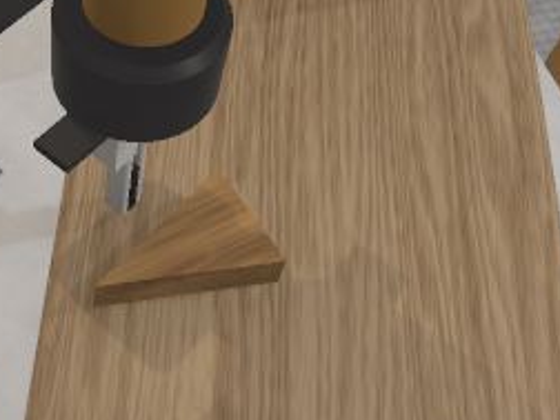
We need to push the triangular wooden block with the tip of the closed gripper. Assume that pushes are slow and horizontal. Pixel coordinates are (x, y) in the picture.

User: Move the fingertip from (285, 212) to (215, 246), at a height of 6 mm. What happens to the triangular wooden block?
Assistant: It slides along with almost no turn.
